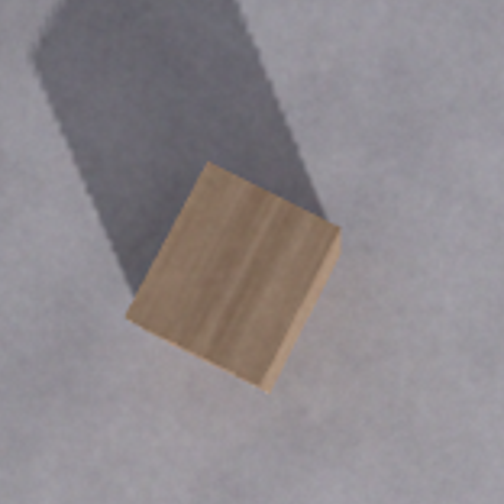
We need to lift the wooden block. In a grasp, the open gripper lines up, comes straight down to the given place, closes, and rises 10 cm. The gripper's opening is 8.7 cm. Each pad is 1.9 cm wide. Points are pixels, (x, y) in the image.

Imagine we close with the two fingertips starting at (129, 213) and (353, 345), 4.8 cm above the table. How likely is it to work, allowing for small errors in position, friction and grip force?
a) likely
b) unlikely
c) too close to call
a
